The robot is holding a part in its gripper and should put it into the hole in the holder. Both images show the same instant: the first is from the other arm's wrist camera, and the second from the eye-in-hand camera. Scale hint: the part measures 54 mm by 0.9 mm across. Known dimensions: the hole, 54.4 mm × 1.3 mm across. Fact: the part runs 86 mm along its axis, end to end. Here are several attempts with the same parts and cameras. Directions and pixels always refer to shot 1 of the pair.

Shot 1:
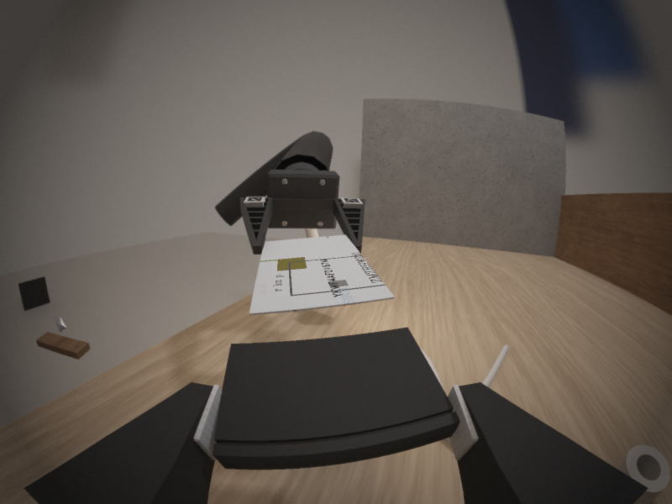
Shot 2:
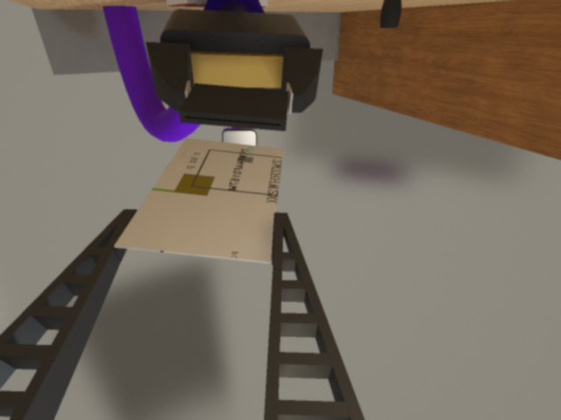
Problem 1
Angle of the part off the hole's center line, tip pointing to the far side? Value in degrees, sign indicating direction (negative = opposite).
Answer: -4.3

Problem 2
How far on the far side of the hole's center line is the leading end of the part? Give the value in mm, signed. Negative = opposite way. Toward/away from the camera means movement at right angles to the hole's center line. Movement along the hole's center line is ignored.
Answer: -6.7

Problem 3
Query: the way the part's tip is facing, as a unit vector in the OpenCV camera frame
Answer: [0.18, 0.33, -0.93]

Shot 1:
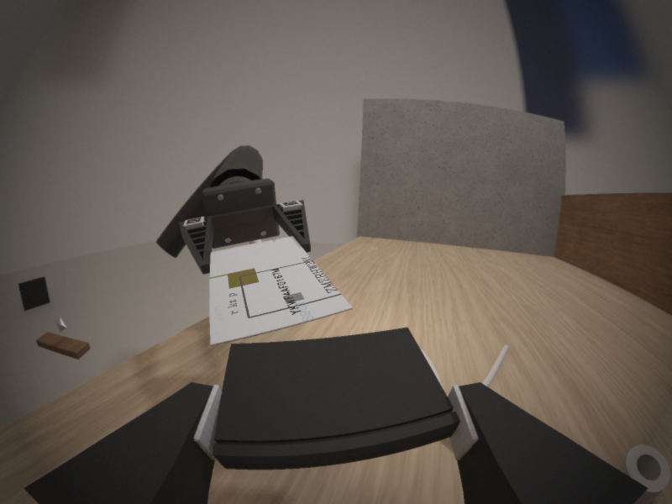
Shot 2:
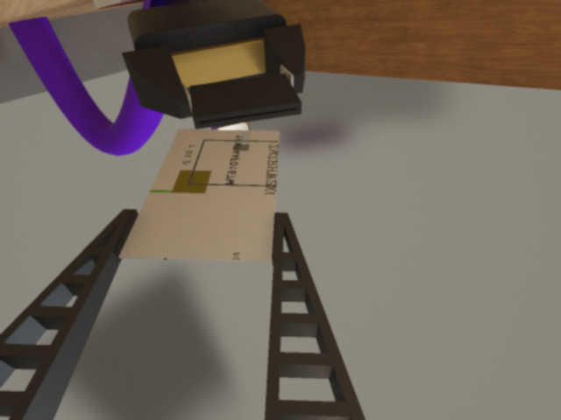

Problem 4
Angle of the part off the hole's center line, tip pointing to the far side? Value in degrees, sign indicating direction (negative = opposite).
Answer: -0.9

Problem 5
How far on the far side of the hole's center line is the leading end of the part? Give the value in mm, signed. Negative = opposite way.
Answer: -2.1

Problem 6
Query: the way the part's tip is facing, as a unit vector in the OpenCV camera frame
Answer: [0.40, 0.37, -0.84]

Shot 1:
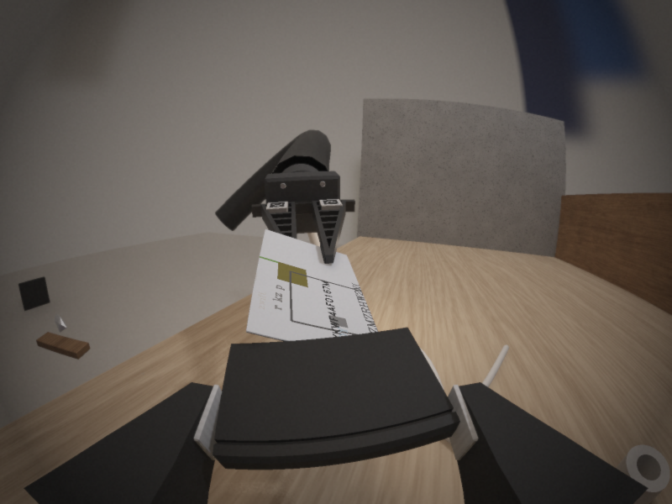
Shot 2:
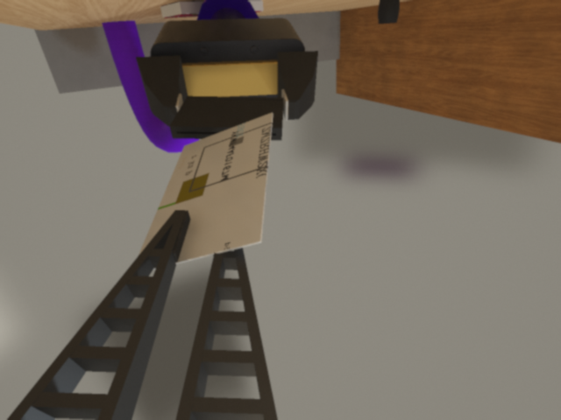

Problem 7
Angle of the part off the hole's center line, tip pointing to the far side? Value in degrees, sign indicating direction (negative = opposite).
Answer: 2.7

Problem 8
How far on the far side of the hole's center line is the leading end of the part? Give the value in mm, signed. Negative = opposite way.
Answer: 2.4

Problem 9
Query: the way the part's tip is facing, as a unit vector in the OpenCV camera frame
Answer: [0.16, 0.45, -0.88]

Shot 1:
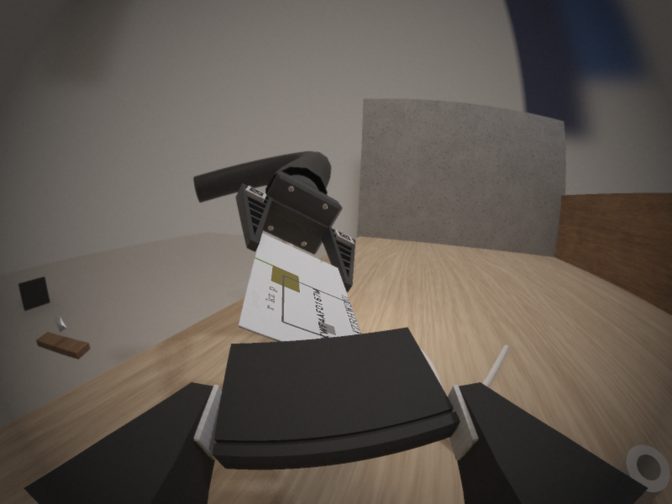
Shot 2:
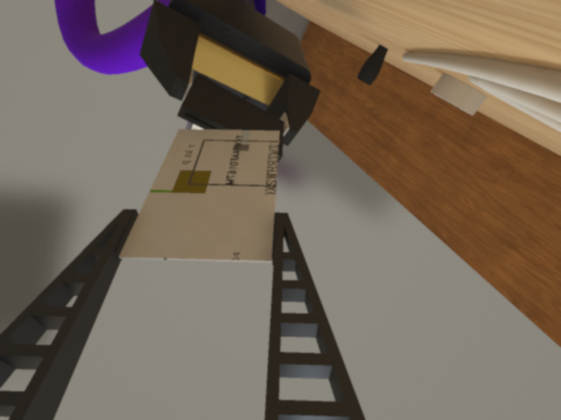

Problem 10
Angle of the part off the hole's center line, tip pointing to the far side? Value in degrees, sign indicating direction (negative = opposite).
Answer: 0.0

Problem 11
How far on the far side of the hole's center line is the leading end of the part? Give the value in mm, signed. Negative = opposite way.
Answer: 3.9

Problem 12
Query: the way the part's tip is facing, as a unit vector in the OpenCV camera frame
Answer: [0.16, 0.41, -0.90]

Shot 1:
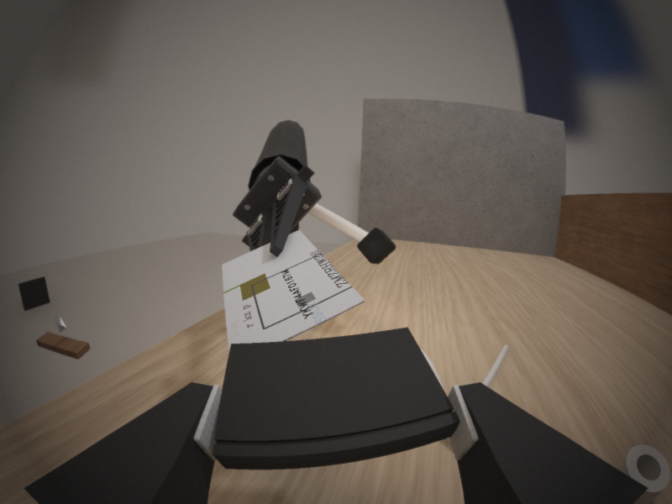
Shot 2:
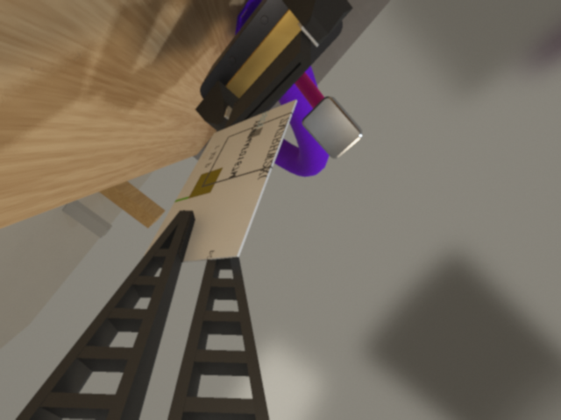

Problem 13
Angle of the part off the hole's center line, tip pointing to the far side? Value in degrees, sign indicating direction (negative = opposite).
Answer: -0.2

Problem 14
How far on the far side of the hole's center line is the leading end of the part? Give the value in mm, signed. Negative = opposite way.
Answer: -0.6

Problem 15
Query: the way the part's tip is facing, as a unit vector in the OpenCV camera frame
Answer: [0.39, 0.37, -0.84]
